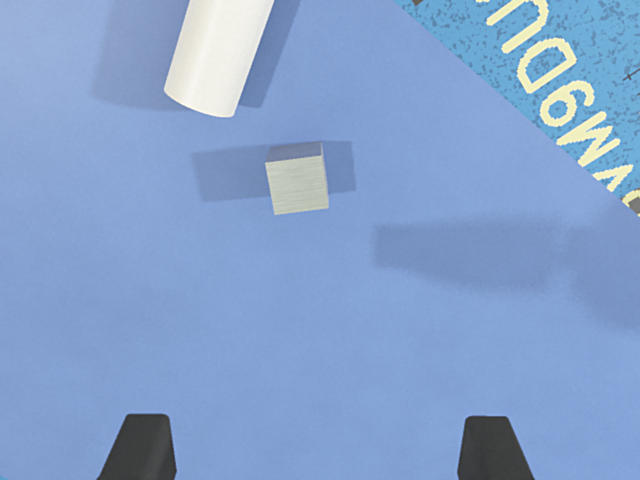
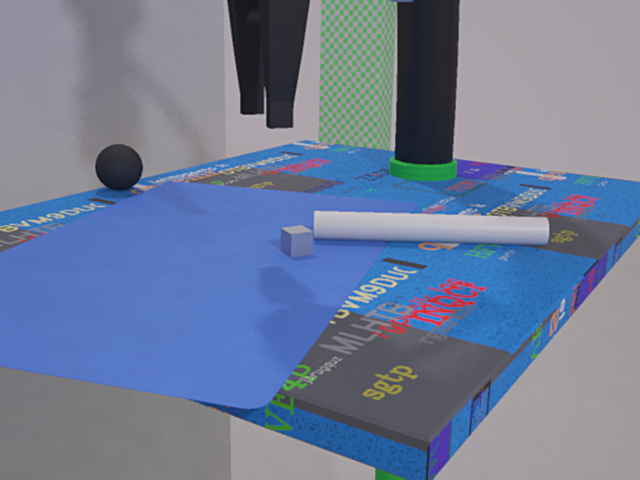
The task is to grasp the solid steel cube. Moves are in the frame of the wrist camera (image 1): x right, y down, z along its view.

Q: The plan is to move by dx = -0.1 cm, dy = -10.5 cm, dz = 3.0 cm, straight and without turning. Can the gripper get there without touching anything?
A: Yes

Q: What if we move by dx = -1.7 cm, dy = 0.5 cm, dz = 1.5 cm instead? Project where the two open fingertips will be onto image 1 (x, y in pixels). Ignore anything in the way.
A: [126, 442] and [384, 444]

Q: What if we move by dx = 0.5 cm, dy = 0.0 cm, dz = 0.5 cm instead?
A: [199, 436] and [475, 438]

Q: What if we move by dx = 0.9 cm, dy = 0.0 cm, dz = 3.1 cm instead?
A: [231, 405] and [464, 407]
